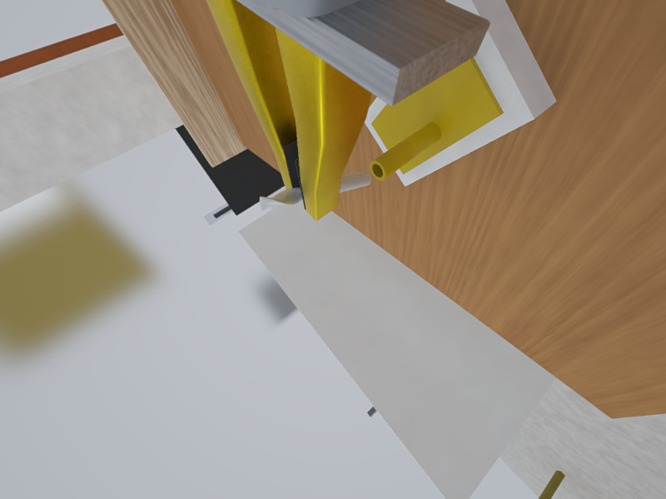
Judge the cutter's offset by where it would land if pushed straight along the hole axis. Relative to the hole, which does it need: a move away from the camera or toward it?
away
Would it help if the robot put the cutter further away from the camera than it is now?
Yes
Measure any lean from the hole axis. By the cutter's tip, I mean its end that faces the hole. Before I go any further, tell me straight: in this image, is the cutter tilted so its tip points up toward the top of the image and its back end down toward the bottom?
No
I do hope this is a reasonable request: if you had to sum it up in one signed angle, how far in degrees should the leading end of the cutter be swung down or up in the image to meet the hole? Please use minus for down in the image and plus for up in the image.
+16°
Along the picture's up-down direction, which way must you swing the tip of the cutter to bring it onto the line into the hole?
Upward
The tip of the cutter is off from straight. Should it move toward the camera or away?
toward
